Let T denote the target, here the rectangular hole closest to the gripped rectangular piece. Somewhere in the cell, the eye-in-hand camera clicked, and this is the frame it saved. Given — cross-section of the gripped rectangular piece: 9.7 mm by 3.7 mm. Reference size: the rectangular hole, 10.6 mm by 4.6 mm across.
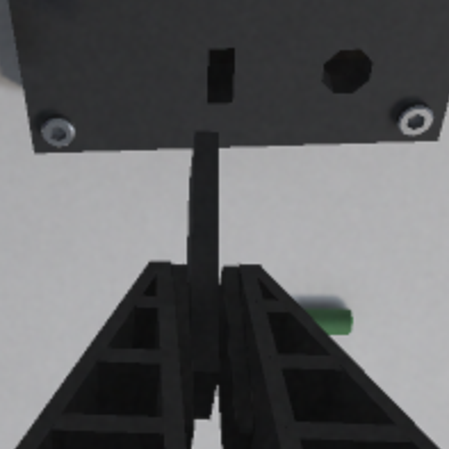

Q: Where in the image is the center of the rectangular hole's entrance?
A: x=220, y=76
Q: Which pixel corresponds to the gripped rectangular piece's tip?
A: x=203, y=157
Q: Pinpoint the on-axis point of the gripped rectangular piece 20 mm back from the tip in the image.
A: x=202, y=243
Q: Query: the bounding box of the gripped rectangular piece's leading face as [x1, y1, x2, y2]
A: [189, 130, 218, 182]
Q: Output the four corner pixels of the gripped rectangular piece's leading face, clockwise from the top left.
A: x=194, y=130, x=218, y=132, x=211, y=182, x=189, y=180
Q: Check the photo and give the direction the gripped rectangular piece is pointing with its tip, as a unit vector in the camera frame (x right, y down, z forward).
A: [0.08, -0.78, 0.62]
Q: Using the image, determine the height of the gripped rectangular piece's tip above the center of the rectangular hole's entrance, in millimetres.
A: 23.7
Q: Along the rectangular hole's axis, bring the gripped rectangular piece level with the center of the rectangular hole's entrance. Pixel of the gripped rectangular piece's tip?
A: x=200, y=77
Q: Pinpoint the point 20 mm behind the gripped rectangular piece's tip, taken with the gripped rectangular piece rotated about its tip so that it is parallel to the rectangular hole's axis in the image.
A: x=206, y=240
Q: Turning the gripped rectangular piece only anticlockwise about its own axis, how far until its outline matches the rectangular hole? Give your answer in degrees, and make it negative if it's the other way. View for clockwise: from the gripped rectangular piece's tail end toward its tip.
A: 5
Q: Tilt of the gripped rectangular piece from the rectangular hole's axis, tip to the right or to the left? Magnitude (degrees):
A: 2° right
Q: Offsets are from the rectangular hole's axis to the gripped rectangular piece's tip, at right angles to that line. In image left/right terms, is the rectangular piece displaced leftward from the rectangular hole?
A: Yes
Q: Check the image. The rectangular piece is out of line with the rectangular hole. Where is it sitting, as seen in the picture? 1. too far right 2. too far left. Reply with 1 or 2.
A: 2
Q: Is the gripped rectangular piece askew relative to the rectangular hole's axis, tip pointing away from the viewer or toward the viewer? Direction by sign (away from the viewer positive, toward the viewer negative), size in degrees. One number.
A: -1
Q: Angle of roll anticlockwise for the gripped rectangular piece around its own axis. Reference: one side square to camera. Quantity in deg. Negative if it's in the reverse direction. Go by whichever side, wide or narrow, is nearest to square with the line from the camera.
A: -5
